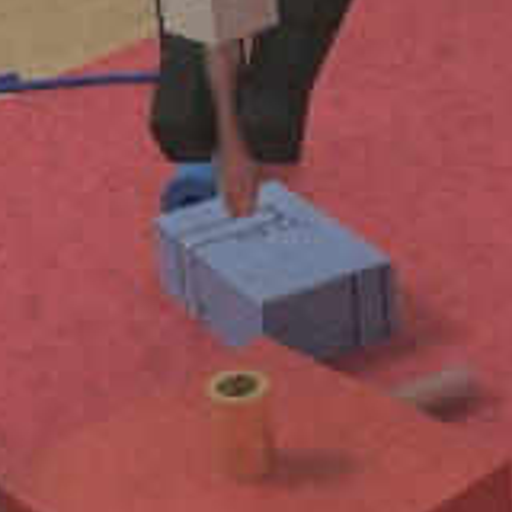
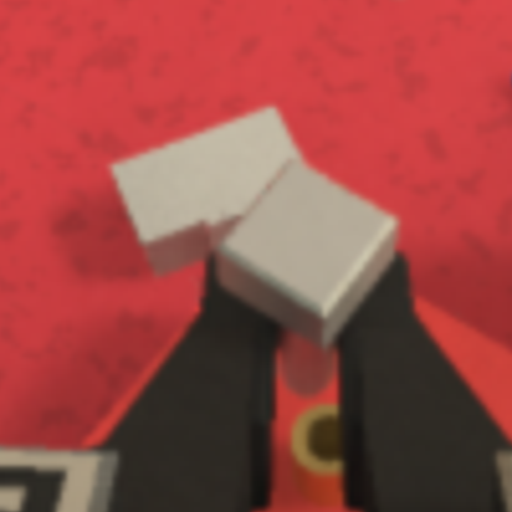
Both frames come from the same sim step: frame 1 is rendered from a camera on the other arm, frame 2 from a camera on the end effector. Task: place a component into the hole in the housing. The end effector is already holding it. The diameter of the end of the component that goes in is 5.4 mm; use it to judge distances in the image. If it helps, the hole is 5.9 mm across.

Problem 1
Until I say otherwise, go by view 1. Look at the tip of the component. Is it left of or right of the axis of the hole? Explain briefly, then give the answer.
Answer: Leading end at (241, 212), hole at (237, 385)
Gap along the axis ≈ 26.1 mm
Pushed straight in, it lands at (260, 377)
Its miss has a component of 22.9 px right
Scale that way ≈ 7.01 px/mm
Offset = 22.9 / 7.01 = 3.3 mm
=> Right

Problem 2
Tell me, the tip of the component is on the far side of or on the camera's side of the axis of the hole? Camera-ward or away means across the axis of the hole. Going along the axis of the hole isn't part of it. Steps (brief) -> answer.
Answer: View 1: leading end at (241, 212), hole at (237, 385)
View 2: leading end at (307, 381), hole at (329, 438)
Let g be the gap along the axis, d the offset away from view 1's camera, and s the offset to the right in view 1
s ≈ 3.3 mm
In view 1 it looks 23.1 mm out along the axis: 0.85 g + 0.52 d = 23.1
In view 2 it looks 5.7 mm out along the axis: 0.32 g - 0.89 d - 0.33 s = 5.7
Solving: g = 26.1 mm, d = 1.8 mm
=> Far side

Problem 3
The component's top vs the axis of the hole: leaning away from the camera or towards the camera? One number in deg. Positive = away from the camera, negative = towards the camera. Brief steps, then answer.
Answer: If it were straight, the component would be seen about 65° from end-on
It's seen about 65° from end-on
Its top leans 65 - 65 = 0°
=> 0

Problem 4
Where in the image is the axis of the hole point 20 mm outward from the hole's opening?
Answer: (223, 260)

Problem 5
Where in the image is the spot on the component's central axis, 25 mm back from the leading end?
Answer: (222, 33)

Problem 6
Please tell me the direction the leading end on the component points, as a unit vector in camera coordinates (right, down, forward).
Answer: [0.08, 0.85, 0.52]

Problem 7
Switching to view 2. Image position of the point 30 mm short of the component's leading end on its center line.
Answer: (307, 249)

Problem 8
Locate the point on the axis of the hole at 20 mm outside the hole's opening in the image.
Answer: (332, 379)

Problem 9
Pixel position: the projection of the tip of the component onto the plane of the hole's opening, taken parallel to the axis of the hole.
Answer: (307, 459)
